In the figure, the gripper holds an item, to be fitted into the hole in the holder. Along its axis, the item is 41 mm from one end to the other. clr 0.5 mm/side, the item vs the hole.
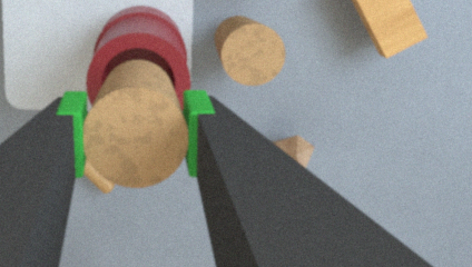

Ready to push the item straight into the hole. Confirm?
Yes. It's lined up and straight, so slide it straight in.

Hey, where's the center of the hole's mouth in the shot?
(138, 84)

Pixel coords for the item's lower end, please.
(138, 94)

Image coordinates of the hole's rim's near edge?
(140, 48)

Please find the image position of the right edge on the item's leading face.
(173, 96)

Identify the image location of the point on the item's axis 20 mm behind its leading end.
(136, 112)

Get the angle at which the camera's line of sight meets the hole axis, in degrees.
17

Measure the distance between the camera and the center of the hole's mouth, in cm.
19.2 cm

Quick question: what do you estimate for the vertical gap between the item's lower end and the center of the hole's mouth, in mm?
13.3

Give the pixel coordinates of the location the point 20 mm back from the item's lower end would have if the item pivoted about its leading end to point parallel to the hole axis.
(136, 112)

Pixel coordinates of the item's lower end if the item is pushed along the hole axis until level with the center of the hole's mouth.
(138, 83)
